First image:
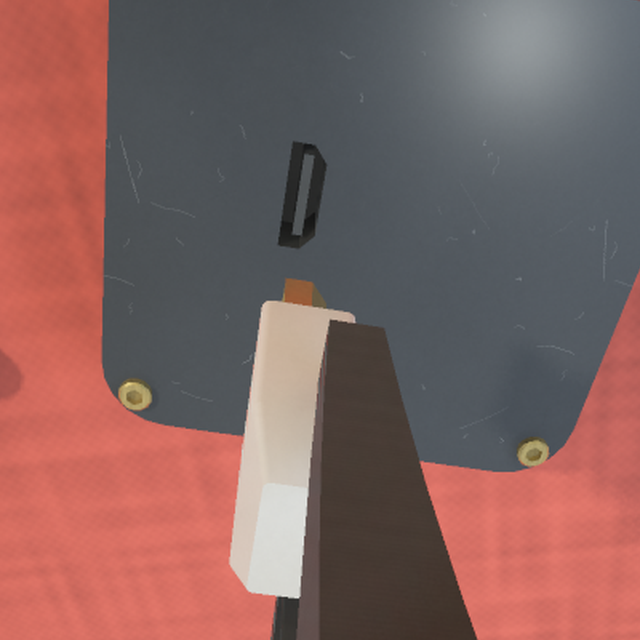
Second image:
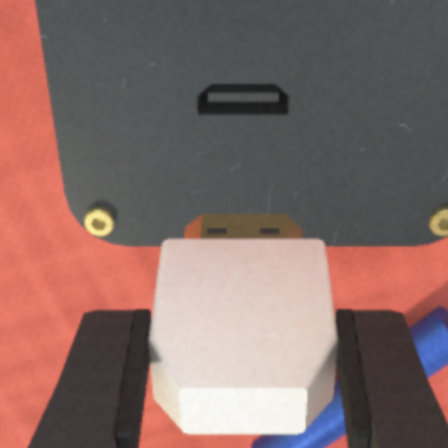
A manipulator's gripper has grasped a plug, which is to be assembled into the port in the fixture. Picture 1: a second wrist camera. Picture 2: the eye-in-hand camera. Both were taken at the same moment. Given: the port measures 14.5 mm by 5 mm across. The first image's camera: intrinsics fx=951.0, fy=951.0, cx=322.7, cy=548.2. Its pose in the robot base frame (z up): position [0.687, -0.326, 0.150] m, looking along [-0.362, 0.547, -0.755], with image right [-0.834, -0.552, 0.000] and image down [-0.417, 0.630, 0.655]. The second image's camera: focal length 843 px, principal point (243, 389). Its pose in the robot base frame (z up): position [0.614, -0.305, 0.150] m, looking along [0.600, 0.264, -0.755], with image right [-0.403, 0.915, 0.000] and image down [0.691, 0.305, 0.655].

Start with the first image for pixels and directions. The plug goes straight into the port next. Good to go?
Yes. It's lined up and straight, so push it straight in.
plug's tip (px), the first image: (297, 341)
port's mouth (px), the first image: (302, 198)
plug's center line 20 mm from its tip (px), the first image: (293, 451)
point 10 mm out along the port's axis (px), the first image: (301, 227)
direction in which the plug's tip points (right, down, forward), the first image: [0.00, -0.66, 0.76]
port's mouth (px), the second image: (243, 99)
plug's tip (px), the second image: (243, 229)
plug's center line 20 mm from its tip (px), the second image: (243, 328)
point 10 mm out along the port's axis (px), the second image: (243, 126)
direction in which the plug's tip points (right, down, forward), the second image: [0.00, -0.66, 0.76]
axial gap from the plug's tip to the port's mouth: 40.0 mm
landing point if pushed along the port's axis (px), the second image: (243, 98)
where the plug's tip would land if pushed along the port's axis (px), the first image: (303, 198)
